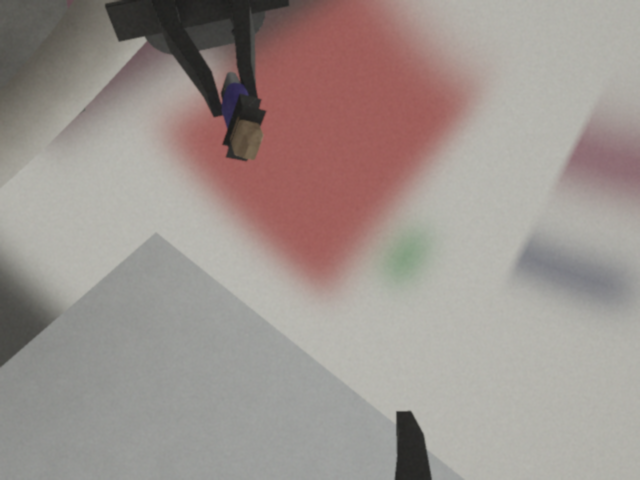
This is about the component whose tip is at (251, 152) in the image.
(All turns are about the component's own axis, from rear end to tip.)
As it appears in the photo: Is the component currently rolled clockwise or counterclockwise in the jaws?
clockwise
